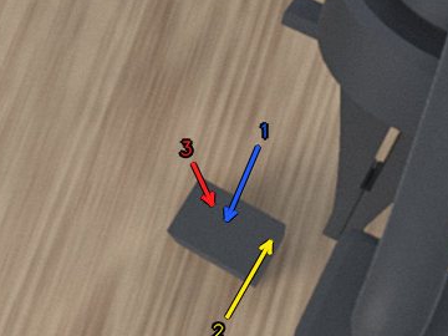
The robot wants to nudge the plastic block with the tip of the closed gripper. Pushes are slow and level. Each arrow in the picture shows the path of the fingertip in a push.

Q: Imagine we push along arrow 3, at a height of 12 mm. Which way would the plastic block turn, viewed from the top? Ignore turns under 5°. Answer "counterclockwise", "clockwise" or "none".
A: none

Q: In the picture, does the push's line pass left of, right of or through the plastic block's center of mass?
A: Through it

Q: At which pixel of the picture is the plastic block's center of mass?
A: (228, 234)

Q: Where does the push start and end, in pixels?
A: From (193, 164) to (212, 204)
